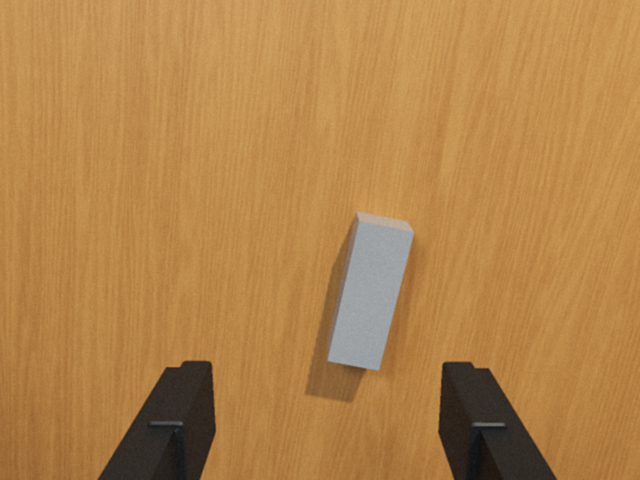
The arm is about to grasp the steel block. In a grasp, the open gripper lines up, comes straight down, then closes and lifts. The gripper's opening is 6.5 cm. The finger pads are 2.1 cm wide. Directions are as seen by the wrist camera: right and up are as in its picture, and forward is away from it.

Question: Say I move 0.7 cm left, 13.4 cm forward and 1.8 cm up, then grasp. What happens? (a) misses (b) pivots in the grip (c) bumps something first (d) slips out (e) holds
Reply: c

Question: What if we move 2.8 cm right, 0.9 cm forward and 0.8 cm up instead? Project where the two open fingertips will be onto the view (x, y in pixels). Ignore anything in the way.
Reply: [310, 362] and [524, 363]
